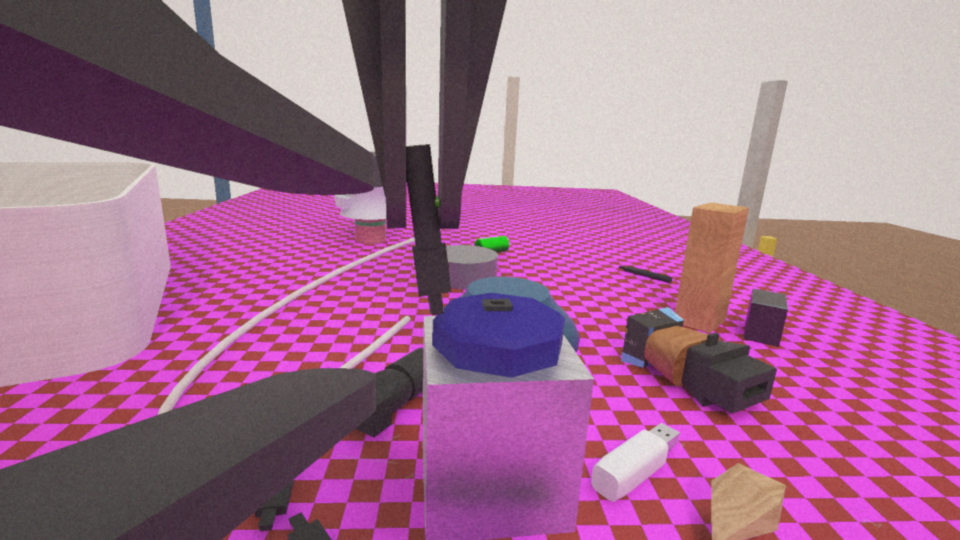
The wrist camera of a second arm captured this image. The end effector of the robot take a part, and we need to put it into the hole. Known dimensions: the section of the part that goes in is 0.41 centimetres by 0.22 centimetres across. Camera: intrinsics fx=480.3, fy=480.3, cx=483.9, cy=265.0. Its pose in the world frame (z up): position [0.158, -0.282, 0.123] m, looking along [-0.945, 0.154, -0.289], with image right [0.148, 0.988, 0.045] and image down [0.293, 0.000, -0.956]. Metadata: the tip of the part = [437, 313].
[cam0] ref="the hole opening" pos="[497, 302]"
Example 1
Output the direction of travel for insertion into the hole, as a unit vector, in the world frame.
[0.00, 0.00, -1.00]
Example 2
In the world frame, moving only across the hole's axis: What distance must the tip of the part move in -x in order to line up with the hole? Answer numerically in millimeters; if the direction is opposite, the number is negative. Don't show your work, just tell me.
+14.8
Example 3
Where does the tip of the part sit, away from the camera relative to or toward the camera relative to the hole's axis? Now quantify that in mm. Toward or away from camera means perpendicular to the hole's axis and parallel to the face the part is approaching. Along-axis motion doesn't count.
Toward, 17.4 mm
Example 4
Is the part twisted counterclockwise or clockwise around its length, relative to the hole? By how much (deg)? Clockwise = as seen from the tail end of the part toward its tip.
Unclear from this view: probably between 14° clockwise and 19° counterclockwise. I'd look again from closer, or from another side.
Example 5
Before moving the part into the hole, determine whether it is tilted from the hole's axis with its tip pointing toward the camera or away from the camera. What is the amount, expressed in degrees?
Away, 2°
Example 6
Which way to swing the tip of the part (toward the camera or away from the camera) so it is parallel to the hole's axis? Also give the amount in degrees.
Toward, 2°
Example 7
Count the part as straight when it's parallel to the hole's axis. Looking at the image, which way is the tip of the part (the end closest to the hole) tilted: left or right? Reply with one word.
right
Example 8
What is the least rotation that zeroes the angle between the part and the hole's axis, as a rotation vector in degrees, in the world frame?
[-8, -1, 0]
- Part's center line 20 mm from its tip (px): [428, 246]
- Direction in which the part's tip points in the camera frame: [0.08, 0.95, 0.32]
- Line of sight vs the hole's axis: 69°
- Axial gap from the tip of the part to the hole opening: 2.8 mm
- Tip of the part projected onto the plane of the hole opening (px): [437, 322]
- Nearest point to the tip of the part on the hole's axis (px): [497, 294]
